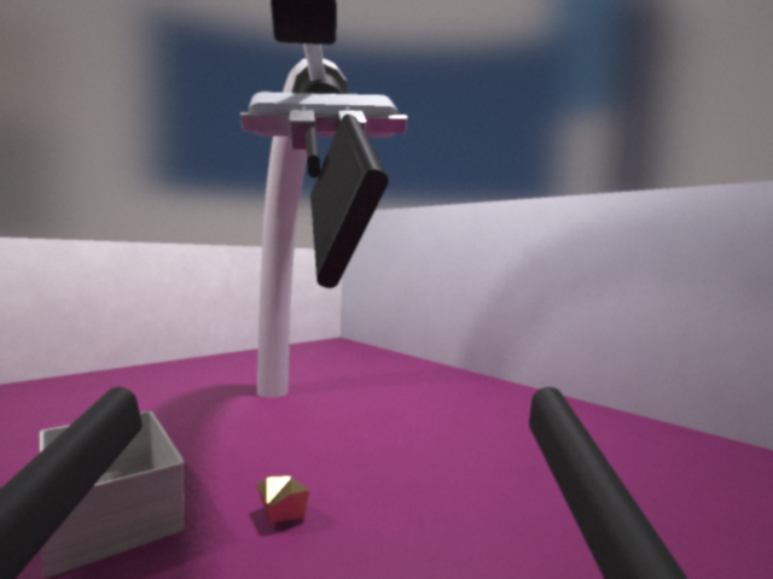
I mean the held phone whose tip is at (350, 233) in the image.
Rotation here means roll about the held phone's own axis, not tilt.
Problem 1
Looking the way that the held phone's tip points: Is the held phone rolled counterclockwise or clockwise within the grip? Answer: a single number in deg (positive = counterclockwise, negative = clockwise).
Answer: +23.6
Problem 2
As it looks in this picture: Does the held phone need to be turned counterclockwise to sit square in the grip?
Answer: yes
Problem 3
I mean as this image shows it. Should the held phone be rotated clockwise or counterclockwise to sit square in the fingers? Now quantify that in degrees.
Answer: counterclockwise, 23.6°
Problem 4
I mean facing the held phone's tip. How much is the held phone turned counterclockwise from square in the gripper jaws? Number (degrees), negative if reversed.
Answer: -23.6
